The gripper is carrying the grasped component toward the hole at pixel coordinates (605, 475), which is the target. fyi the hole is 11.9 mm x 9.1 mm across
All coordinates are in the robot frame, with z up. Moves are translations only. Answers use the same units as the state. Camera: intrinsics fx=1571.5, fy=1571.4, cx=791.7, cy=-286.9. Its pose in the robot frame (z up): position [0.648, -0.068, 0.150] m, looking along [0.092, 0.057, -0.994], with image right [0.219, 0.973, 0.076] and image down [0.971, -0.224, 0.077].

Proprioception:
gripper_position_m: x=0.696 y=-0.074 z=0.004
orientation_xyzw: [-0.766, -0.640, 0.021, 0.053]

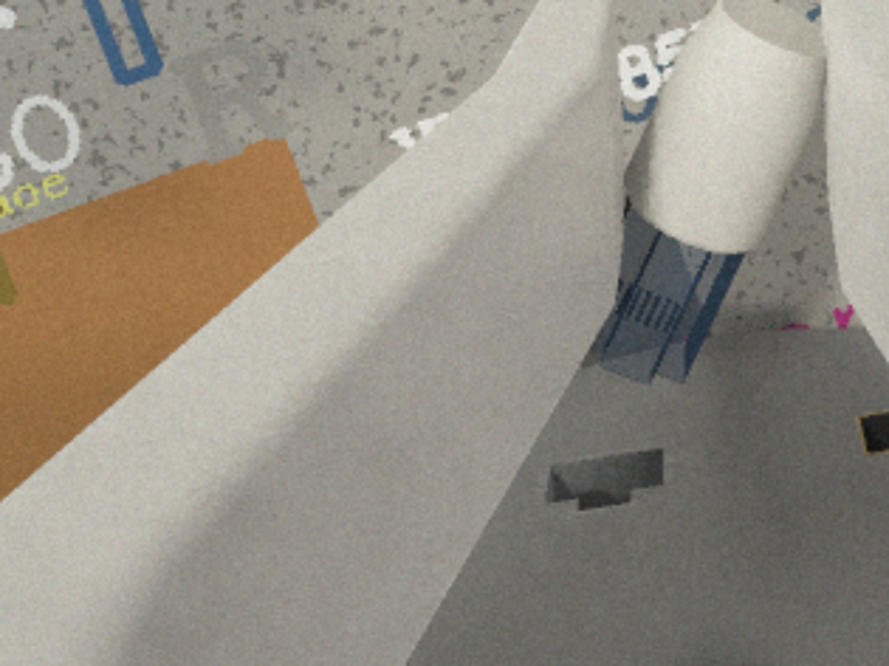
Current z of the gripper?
0.004

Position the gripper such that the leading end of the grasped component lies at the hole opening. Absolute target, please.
x=0.714 y=-0.081 z=-0.006

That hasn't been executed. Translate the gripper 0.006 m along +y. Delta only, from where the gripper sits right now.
x=0.000 y=0.006 z=0.000
